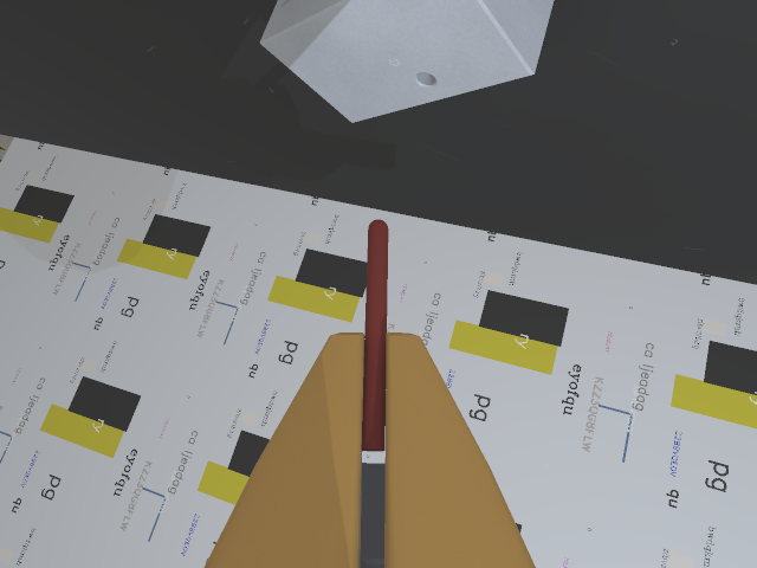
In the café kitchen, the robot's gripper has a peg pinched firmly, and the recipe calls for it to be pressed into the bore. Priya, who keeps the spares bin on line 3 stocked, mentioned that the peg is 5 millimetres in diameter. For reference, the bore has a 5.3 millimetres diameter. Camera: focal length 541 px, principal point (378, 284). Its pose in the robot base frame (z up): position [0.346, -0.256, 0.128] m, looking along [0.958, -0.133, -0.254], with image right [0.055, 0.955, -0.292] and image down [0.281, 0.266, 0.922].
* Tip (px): (378, 220)

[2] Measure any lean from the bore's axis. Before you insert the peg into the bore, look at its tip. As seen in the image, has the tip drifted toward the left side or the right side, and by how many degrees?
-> The left side, 15 degrees
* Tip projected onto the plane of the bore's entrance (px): (426, 75)

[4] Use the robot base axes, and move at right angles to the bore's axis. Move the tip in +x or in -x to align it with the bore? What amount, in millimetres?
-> 2.1 mm +x

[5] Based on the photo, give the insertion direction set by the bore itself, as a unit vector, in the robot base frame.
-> [0.00, 0.00, -1.00]
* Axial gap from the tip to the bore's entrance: 43.4 mm

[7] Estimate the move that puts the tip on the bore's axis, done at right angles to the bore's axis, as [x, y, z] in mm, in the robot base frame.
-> [2.1, 0.0, 0.0]

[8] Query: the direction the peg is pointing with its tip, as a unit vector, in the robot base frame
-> [0.10, -0.28, -0.96]
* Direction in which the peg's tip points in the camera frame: [0.02, -0.93, 0.38]

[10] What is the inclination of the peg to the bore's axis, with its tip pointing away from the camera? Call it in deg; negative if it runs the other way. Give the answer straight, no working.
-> 9

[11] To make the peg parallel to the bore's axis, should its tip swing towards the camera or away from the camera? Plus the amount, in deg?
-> 9° towards
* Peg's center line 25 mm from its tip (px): (376, 317)

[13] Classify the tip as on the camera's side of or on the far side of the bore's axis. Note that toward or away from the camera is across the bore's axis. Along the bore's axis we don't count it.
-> Camera's side
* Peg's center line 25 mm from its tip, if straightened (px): (347, 316)
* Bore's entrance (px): (425, 80)
